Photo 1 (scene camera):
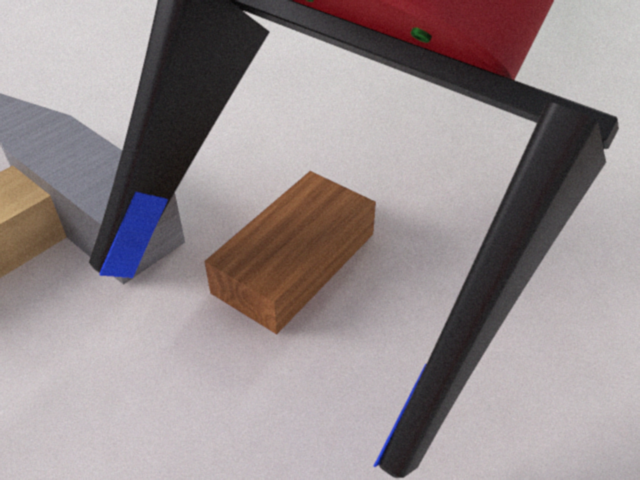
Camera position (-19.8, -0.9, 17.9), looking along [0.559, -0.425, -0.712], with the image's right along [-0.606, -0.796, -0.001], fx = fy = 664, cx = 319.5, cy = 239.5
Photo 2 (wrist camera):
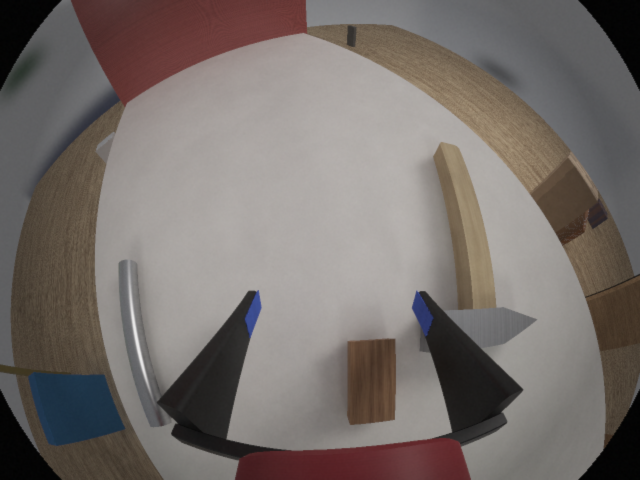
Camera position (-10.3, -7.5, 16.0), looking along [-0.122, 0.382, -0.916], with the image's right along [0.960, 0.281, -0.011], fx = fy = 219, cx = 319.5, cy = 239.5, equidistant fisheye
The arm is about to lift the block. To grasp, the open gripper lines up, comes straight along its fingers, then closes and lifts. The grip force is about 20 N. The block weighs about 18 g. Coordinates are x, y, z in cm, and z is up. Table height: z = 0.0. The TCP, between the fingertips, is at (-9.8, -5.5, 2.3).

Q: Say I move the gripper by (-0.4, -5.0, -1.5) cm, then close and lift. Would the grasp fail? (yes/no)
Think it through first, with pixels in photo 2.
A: Open fingertips: (239, 364) and (384, 369)
Their height above the table: 0.8 cm
Way in: a finger hits the block at (388, 396).
Answer: yes

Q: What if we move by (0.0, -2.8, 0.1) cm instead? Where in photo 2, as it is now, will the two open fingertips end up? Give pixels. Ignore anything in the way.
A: (245, 340) and (406, 341)
